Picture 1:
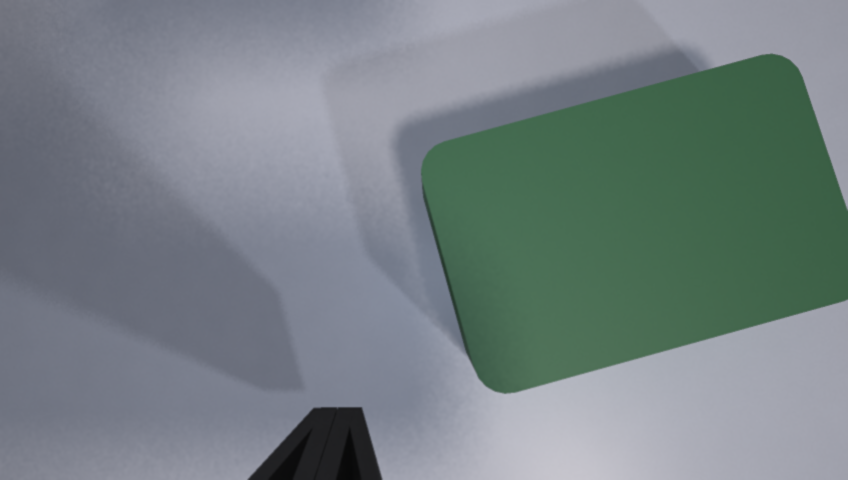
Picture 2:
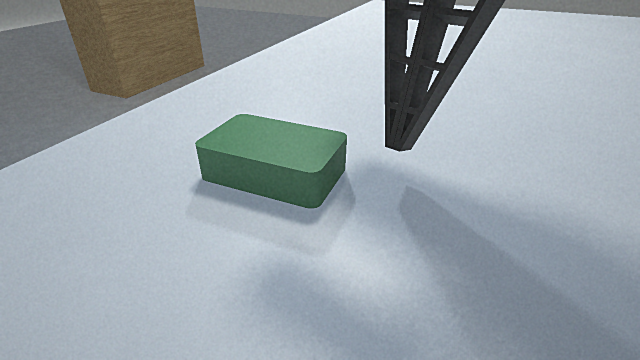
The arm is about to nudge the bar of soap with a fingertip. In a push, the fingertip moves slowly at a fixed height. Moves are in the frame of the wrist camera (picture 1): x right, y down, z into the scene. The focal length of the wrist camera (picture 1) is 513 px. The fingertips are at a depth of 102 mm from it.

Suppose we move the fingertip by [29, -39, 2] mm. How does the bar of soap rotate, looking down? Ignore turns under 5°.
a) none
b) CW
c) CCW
b
